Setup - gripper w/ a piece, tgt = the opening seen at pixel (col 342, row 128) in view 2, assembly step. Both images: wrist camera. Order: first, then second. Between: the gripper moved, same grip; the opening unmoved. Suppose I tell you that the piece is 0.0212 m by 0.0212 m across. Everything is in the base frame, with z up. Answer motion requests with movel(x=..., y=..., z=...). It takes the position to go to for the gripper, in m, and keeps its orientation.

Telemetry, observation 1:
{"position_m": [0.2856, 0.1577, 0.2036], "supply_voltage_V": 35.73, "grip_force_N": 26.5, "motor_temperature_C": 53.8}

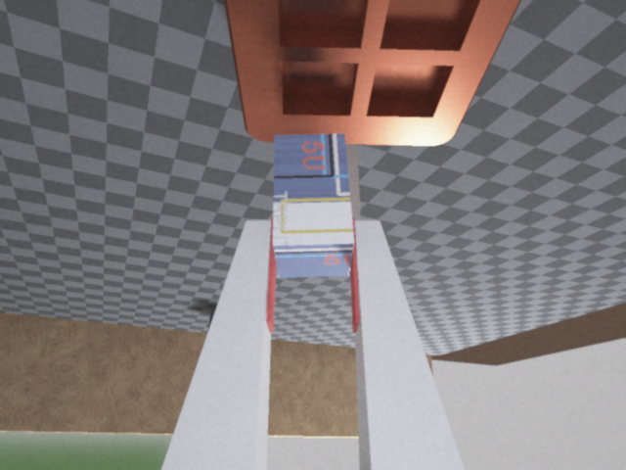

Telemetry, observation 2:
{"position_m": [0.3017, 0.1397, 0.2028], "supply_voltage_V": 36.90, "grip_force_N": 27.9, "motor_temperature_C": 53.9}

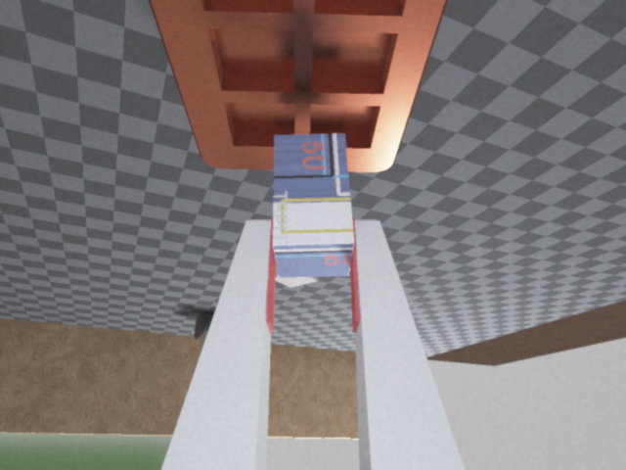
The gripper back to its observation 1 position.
movel(x=0.2856, y=0.1577, z=0.2036)

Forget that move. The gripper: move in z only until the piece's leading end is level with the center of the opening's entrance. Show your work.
Now at [0.3017, 0.1397, 0.2028]
Move by [0.0000, 0.0000, -0.0115]
x: 0.3017 + 0.0000 = 0.3017
y: 0.1397 + 0.0000 = 0.1397
z: 0.2028 - 0.0115 = 0.1913
So: movel(x=0.3017, y=0.1397, z=0.1913)

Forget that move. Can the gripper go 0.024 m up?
movel(x=0.3017, y=0.1397, z=0.2268)
